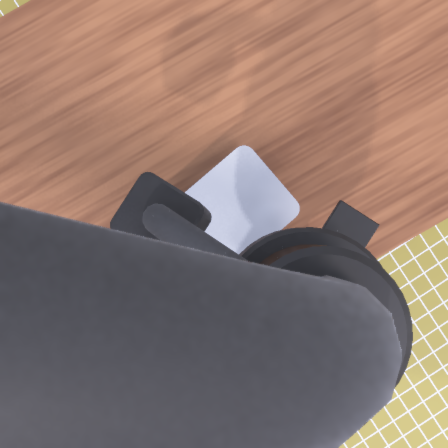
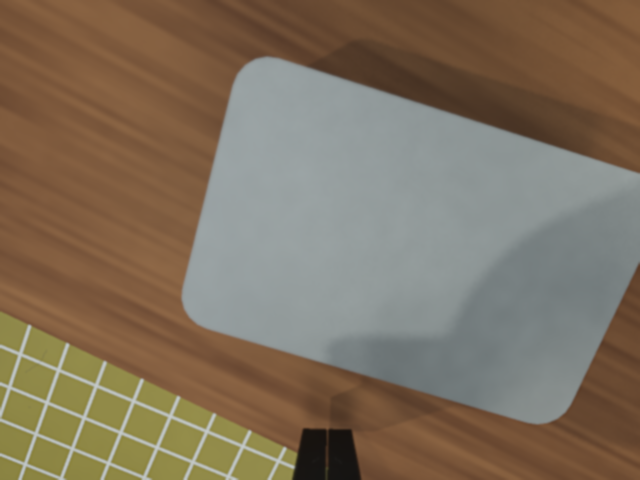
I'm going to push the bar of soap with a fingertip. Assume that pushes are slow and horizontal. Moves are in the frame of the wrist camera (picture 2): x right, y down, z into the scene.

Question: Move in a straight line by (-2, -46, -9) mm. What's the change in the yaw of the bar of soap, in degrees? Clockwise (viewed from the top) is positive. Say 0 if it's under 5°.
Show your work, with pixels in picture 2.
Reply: The push goes from (327, 446) to (320, 281).
In picture 2, it goes mostly up.
The center of mass is at (402, 242).
The push's line passes left of the center of mass.
Pushing up, left of the center of mass, turns it clockwise.
Answer: 13
